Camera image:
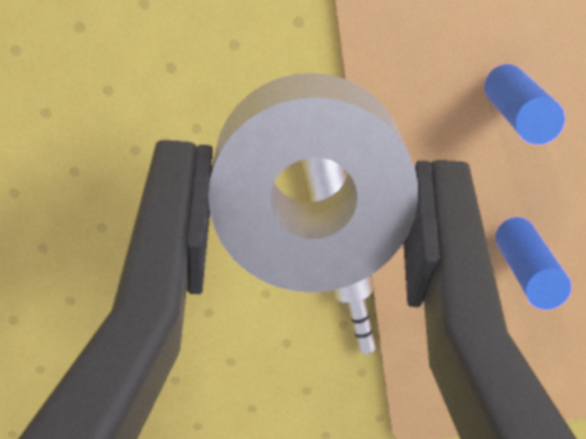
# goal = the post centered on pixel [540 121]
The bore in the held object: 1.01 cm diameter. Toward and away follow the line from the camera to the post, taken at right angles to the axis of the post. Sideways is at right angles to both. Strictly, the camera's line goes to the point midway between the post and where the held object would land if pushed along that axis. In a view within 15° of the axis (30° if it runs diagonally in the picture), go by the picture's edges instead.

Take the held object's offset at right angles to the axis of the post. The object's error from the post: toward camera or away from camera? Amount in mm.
Toward camera, 22.9 mm.
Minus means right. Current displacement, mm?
31.5 mm
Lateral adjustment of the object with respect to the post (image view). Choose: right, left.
Right
